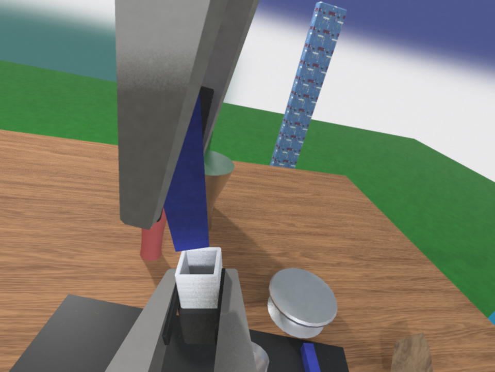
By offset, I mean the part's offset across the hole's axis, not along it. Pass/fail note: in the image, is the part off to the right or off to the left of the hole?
Off to the left
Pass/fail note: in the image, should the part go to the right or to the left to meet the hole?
To the right
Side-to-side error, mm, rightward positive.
-1.8 mm
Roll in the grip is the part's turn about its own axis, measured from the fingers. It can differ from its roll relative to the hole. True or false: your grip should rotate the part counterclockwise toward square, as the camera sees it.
False
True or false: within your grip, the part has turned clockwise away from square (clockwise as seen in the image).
False
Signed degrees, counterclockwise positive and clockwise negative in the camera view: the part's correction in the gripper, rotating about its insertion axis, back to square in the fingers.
-15°
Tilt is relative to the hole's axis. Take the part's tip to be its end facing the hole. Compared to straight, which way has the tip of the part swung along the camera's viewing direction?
Away from the camera
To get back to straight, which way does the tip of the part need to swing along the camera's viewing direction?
Toward the camera
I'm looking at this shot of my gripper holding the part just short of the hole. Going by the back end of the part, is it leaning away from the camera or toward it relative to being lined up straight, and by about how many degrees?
Toward the camera, 21°
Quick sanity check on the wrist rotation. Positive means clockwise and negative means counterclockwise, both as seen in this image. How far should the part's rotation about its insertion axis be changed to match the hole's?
12°
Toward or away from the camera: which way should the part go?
Toward the camera
